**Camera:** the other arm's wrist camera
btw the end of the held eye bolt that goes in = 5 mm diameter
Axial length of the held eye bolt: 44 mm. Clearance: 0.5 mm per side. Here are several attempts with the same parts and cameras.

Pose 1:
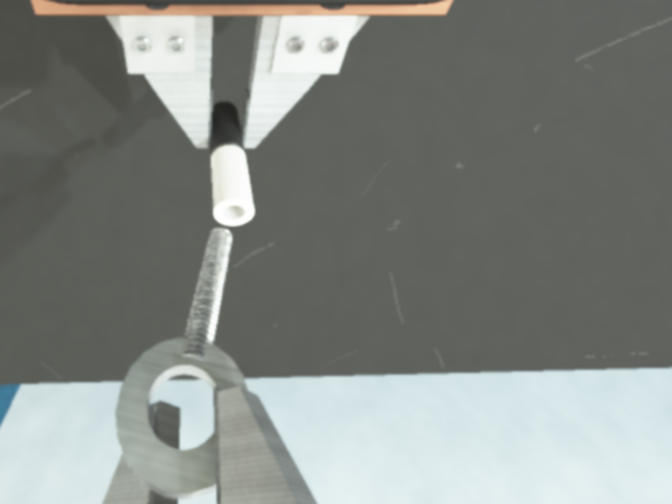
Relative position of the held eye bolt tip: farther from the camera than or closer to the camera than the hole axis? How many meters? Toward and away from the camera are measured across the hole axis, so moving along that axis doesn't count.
0.005 m closer

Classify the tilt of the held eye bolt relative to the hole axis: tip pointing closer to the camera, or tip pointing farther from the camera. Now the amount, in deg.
7.7° farther

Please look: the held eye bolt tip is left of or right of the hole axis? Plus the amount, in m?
0.003 m left

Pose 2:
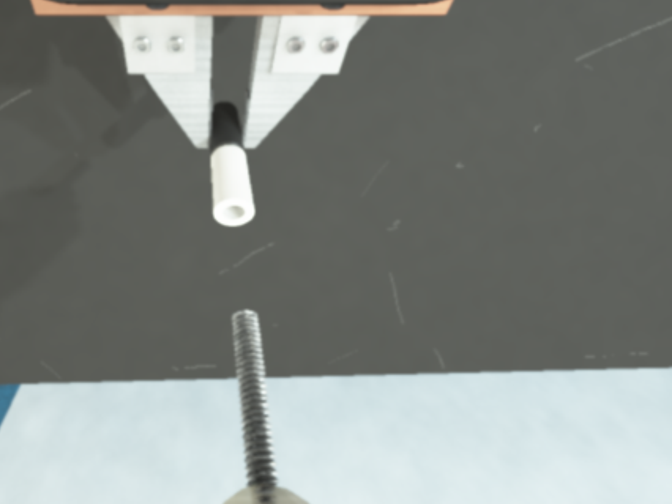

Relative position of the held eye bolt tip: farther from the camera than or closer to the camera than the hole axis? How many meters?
0.000 m

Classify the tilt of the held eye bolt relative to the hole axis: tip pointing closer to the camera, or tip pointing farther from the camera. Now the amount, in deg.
0.0°

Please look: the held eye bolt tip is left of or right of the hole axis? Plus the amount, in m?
0.000 m

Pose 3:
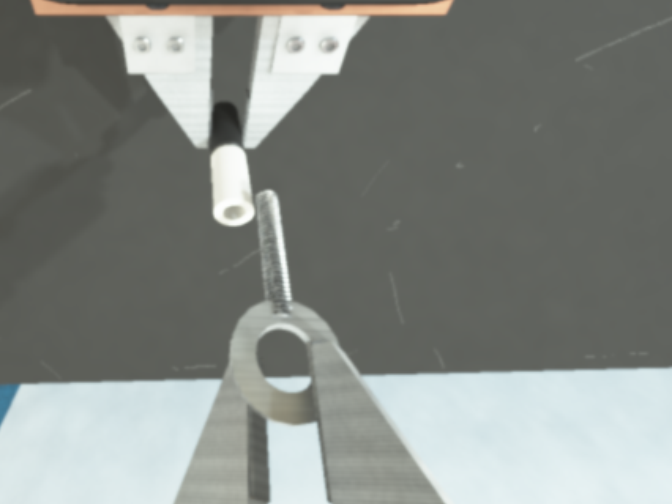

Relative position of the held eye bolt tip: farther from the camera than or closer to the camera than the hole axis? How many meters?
0.005 m closer

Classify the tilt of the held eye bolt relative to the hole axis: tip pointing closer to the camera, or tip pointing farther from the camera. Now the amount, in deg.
7.3° closer

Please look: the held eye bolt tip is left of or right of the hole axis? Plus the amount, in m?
0.008 m right

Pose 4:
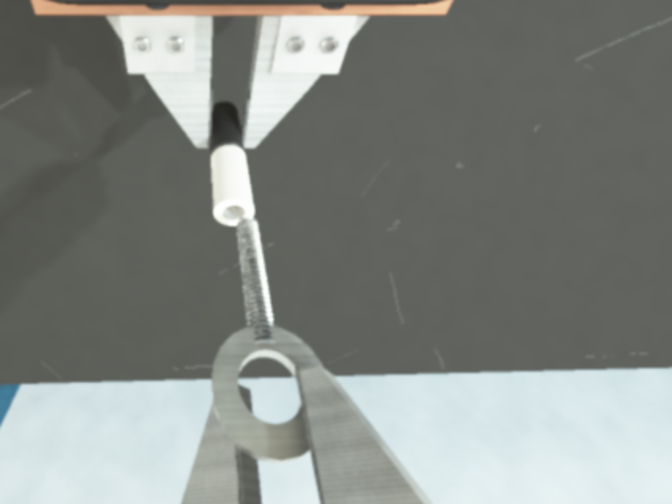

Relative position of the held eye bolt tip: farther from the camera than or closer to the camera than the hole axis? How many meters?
0.001 m closer

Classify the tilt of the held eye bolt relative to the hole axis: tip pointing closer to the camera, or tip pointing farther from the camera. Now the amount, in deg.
0.0°

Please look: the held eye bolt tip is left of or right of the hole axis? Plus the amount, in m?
0.003 m right

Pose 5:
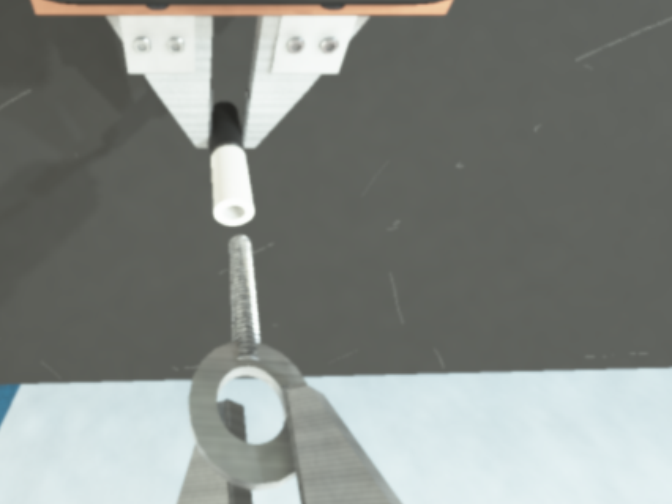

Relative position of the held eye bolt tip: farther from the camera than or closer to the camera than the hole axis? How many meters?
0.001 m farther

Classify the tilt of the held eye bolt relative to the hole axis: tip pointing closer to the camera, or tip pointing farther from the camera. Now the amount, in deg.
8.3° farther

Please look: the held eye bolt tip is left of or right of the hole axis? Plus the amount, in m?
0.001 m right

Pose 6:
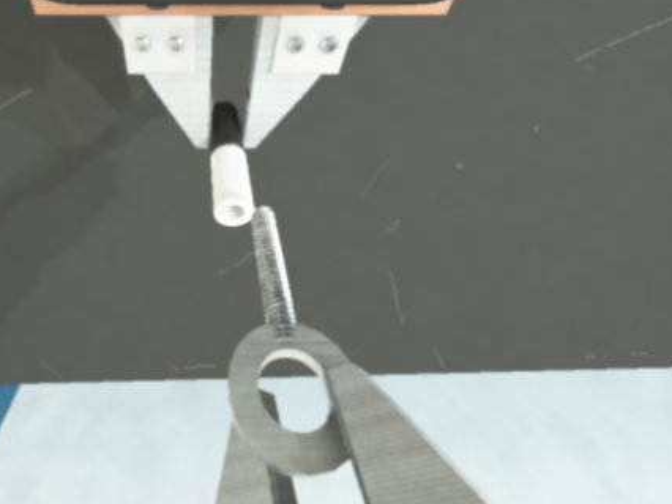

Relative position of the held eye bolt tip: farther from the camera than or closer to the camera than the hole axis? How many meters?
0.007 m closer

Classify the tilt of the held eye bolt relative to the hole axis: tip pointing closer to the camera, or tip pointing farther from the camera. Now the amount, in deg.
1.4° farther

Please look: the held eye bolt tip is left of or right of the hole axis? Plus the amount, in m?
0.006 m right

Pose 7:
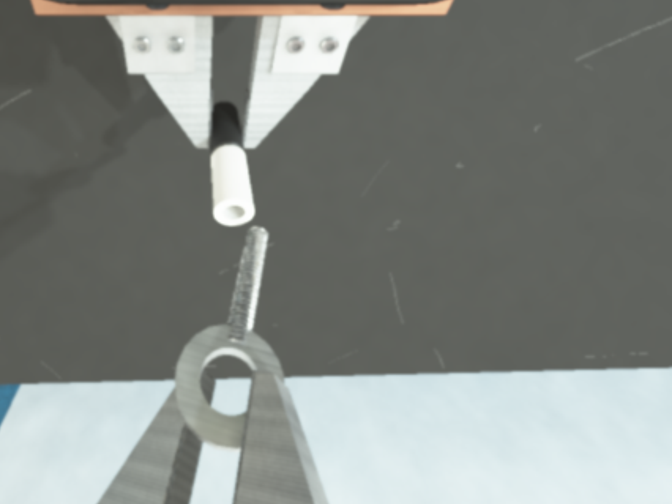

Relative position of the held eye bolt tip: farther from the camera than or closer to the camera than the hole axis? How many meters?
0.004 m farther

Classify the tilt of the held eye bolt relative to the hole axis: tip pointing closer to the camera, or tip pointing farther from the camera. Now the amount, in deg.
3.7° farther

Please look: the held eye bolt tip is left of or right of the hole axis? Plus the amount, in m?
0.005 m right
